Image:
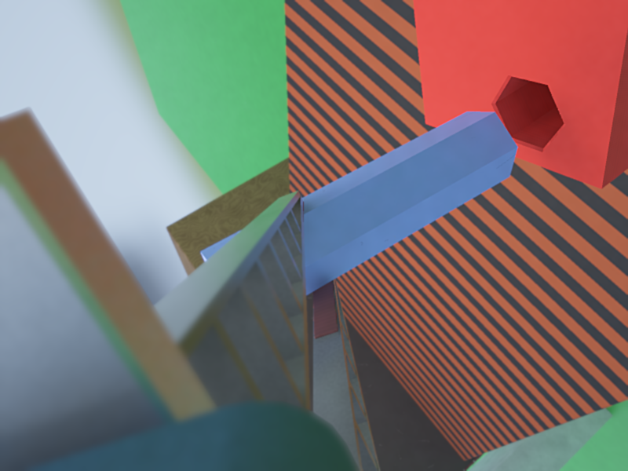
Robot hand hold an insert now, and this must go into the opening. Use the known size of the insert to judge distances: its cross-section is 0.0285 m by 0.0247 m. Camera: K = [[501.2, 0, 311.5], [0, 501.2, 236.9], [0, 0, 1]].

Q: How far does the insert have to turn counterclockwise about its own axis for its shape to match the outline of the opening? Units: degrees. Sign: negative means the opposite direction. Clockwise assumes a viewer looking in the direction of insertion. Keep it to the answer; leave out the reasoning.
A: -17
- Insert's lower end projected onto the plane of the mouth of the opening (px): (530, 115)
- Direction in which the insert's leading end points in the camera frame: [0.85, -0.47, 0.25]

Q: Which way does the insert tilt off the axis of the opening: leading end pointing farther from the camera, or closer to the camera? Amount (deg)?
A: 4° closer

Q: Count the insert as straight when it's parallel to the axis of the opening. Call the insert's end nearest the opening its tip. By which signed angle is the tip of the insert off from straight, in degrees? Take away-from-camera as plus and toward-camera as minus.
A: -4°

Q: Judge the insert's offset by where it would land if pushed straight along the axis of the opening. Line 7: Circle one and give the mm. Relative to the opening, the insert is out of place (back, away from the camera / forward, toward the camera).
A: Forward, toward the camera, 2 mm

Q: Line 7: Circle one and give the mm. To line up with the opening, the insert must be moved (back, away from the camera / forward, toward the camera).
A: Back, away from the camera, 2 mm
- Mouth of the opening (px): (526, 114)
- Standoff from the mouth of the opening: 24 mm

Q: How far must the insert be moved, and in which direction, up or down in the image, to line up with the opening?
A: 2 mm up

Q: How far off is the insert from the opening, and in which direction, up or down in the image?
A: 2 mm down
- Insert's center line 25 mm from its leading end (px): (434, 173)

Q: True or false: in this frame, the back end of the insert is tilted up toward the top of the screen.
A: True
